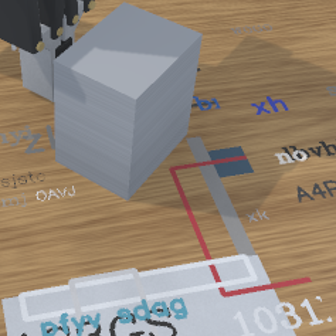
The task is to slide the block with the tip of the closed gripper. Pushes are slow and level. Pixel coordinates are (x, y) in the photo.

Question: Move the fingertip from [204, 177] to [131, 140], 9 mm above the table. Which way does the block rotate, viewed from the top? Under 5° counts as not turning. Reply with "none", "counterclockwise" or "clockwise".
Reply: none
